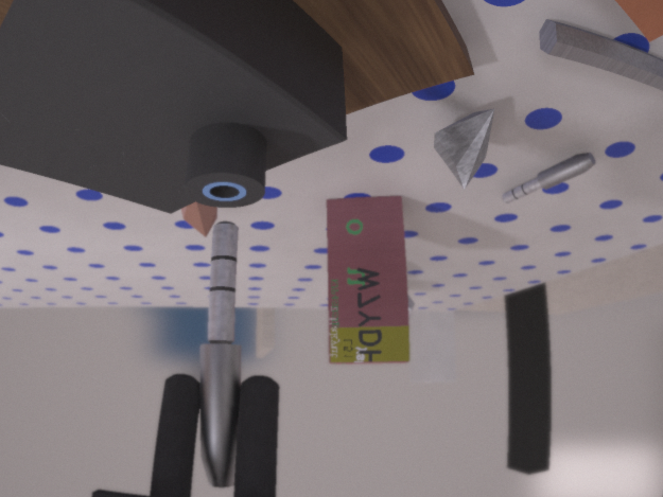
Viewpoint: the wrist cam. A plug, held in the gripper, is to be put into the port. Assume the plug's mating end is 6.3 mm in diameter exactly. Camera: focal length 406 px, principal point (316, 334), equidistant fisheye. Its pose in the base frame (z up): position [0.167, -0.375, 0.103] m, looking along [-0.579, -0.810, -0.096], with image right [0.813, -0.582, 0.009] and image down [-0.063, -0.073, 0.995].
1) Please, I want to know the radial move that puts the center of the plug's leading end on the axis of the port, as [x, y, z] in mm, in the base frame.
[5.7, 6.1, 0.0]
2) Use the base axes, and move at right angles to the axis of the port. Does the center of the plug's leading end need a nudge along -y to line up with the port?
No
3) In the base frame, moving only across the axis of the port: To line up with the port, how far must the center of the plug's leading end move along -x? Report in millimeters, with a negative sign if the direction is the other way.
-5.7
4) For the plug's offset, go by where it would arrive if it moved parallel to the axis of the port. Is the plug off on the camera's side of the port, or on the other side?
the other side
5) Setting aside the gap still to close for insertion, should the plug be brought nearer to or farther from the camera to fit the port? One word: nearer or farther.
nearer
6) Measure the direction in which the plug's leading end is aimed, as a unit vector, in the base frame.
[0.02, 0.00, -1.00]
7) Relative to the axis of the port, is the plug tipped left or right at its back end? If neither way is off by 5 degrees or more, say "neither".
neither
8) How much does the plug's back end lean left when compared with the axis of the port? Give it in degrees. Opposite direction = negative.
1
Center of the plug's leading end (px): (226, 224)
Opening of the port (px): (224, 191)
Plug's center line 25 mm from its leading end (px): (221, 324)
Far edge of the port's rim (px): (224, 198)
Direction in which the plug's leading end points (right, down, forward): [0.00, -1.00, 0.08]
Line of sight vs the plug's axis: 70 degrees
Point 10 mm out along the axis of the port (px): (221, 231)
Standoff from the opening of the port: 5.0 mm
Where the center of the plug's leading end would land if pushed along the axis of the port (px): (227, 205)
